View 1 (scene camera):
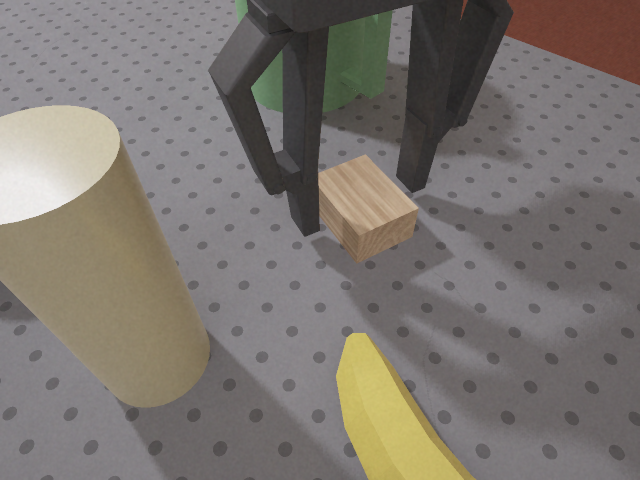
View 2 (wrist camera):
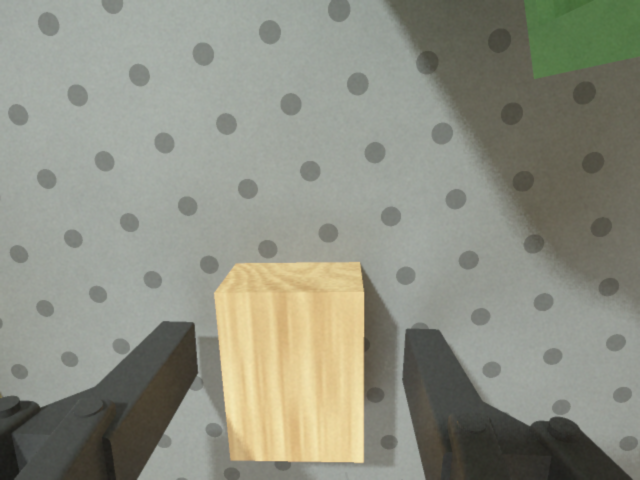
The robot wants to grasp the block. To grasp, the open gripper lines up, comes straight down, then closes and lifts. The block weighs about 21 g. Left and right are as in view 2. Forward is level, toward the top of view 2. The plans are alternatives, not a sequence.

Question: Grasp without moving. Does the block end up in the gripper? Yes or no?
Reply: Yes

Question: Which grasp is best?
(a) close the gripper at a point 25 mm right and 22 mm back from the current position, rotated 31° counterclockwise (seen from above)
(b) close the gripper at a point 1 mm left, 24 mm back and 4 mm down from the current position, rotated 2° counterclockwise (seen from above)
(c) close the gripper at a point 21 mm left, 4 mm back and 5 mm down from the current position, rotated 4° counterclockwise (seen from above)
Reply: (b)

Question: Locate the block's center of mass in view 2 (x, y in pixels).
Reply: [297, 358]

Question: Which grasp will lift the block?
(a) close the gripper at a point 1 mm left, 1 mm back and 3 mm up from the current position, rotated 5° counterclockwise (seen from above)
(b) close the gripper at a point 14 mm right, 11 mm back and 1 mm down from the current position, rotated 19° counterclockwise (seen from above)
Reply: (a)

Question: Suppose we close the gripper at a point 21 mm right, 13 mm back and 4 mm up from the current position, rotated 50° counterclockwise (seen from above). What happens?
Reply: It slips out as the fingers close.

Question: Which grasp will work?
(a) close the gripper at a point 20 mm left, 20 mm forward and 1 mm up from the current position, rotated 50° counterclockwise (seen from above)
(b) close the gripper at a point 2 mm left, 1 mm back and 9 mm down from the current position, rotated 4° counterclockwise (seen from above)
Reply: (b)

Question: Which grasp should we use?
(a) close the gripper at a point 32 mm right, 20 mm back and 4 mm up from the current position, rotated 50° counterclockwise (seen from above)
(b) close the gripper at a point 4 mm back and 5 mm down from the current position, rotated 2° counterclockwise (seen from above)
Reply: (b)

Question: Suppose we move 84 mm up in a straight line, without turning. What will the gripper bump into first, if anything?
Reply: Nothing

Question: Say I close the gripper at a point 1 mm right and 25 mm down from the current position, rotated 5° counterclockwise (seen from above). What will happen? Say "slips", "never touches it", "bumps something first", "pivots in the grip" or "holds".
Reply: bumps something first

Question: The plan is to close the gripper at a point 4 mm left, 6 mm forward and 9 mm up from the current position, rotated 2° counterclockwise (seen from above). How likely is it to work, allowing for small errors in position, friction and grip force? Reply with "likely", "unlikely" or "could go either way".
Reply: could go either way
